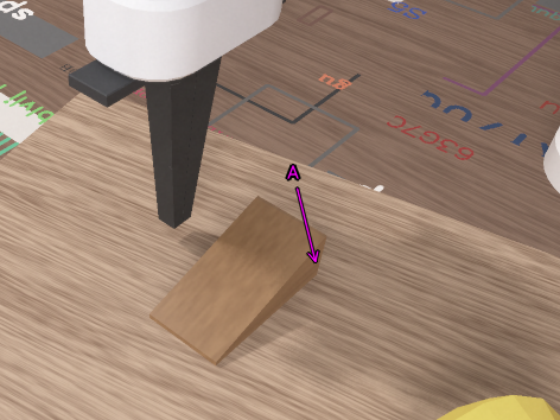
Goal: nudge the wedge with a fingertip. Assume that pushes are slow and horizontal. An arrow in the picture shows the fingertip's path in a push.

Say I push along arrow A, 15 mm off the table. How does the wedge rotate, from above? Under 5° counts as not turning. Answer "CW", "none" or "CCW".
CW
